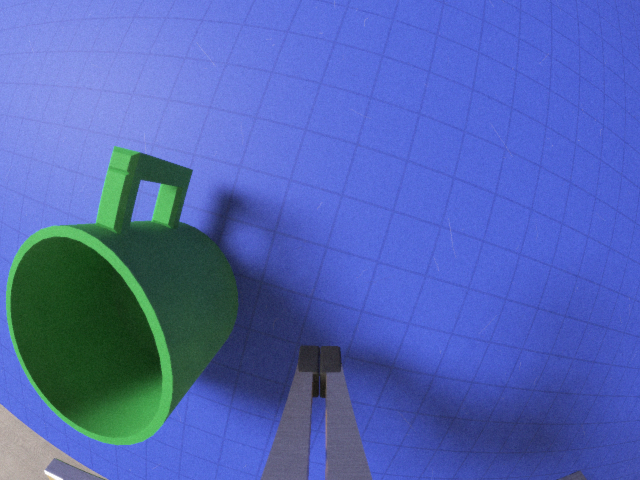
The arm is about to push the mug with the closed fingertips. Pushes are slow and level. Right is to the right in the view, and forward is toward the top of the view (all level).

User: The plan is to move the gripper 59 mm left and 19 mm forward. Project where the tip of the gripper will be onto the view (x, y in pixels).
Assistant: (184, 310)

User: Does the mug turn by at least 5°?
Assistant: No.

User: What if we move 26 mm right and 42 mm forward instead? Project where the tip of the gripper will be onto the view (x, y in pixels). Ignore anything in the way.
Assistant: (385, 259)

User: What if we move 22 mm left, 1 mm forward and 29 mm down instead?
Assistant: (276, 330)

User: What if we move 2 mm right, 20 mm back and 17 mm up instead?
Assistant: (323, 417)
